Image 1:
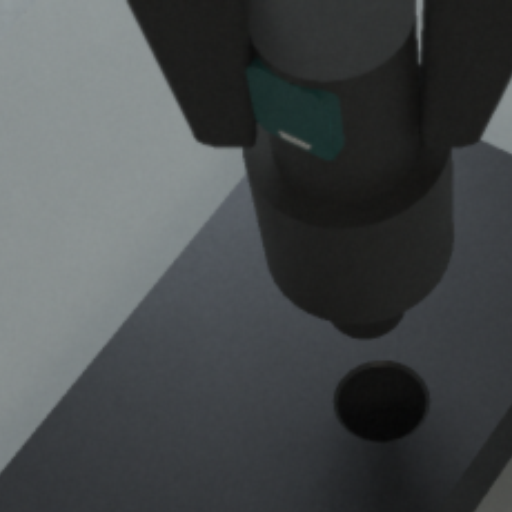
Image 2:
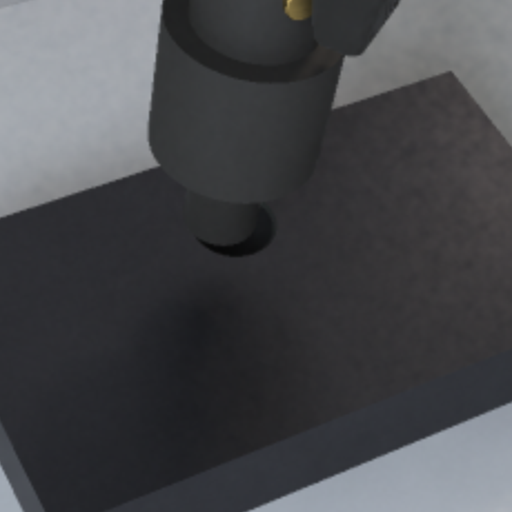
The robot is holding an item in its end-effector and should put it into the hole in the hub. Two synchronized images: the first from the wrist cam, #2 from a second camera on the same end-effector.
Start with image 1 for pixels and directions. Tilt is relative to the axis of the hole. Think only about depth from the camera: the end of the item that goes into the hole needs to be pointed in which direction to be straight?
Toward the camera
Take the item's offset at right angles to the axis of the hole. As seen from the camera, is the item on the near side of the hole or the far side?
far
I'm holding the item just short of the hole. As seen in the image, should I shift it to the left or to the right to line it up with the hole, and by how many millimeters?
To the right, 1.5 mm
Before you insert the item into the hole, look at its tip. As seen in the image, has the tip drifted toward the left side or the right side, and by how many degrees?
The right side, 2.5 degrees
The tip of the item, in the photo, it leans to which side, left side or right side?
right
